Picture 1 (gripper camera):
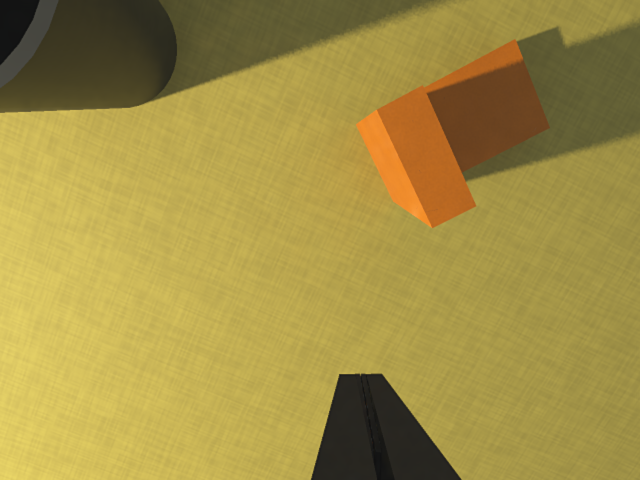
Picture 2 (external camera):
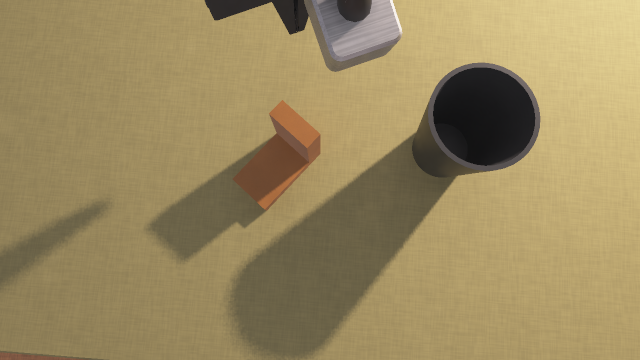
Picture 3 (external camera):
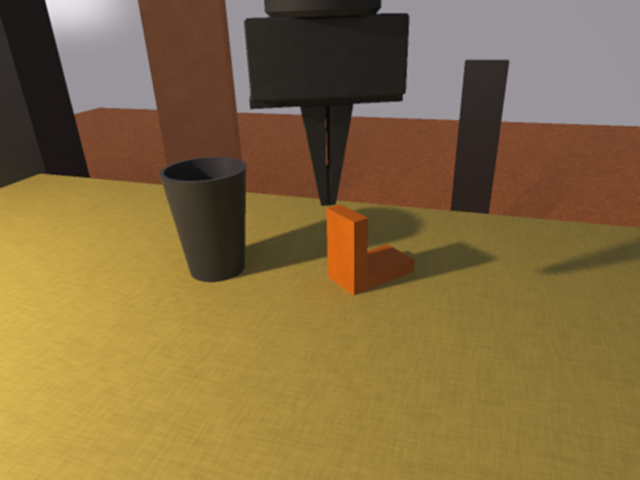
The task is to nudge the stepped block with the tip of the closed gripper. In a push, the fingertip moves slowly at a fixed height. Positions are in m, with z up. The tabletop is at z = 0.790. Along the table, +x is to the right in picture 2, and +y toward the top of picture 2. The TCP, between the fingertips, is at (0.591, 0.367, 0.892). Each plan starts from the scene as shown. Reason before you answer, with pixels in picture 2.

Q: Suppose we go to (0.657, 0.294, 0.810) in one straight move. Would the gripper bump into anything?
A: Path of the gripper's tip: (295, 27) to (375, 154)
Height above the table: 0.102 m to 0.020 m
After 0.111 m, the body of the gripper hits the cup at (438, 83).
Answer: Yes.

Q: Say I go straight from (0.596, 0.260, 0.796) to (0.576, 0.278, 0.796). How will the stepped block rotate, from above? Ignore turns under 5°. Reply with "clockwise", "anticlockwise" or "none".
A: Center of mass: (285, 151)
Path: (306, 194) to (284, 174)
Looking along the push, its line passes 0.015 m left of the center of mass.
Pushing on the left turns it clockwise.
Answer: clockwise
